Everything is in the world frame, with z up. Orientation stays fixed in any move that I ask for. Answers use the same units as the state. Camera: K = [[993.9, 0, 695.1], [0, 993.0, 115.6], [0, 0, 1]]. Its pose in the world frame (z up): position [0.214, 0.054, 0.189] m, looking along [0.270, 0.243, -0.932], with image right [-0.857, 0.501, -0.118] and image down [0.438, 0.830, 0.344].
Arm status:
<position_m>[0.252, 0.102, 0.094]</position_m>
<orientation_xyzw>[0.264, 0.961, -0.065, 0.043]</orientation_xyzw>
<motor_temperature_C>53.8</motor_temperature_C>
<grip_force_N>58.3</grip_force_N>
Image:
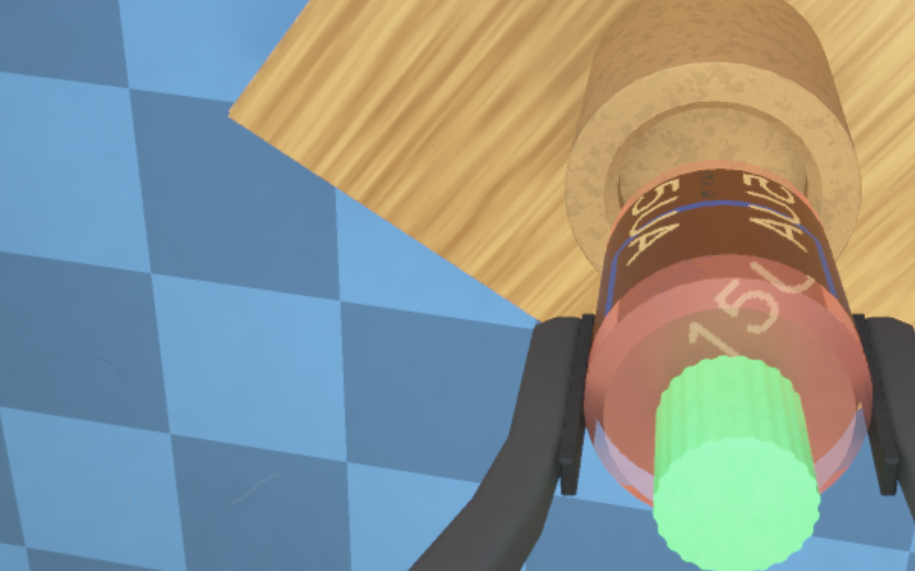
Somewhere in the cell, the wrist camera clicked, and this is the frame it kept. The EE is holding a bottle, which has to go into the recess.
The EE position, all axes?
[0.252, 0.102, 0.094]
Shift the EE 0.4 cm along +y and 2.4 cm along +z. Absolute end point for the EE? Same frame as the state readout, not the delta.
[0.252, 0.106, 0.118]
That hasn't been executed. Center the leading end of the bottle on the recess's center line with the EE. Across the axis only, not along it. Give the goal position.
[0.255, 0.107, 0.093]
